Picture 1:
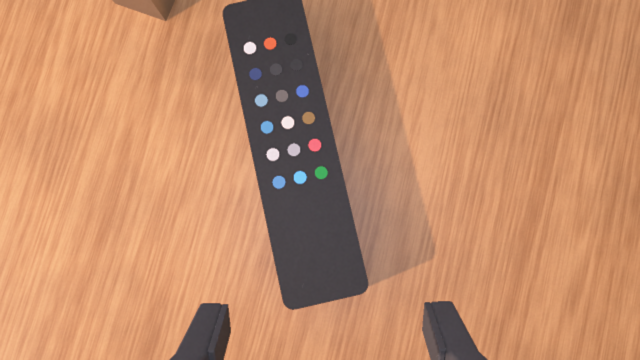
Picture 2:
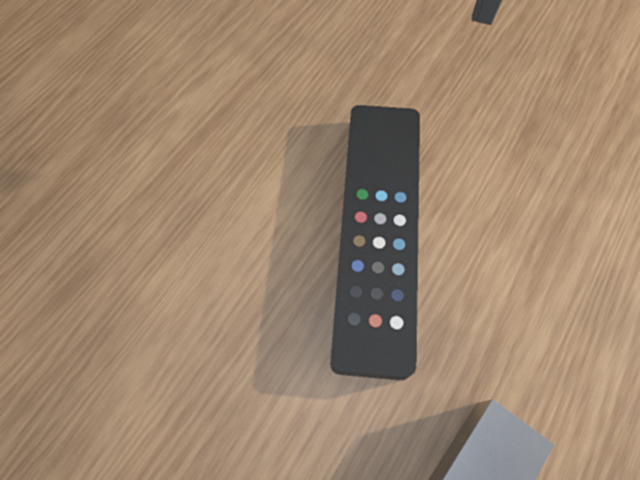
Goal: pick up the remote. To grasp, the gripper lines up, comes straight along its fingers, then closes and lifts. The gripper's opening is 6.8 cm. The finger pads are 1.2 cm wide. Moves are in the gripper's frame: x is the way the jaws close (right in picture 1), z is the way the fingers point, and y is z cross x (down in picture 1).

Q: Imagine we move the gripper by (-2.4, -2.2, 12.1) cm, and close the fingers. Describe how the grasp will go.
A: It's held firmly, and lifts cleanly.

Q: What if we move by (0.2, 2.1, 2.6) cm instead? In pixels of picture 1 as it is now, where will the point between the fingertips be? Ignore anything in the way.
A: (331, 317)

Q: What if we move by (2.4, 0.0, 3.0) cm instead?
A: (384, 269)

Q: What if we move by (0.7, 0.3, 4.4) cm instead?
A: (341, 256)

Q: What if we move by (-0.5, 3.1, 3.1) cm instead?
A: (313, 328)

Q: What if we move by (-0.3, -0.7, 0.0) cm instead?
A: (318, 300)

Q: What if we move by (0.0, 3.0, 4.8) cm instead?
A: (326, 302)

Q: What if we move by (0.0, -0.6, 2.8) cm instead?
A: (325, 260)
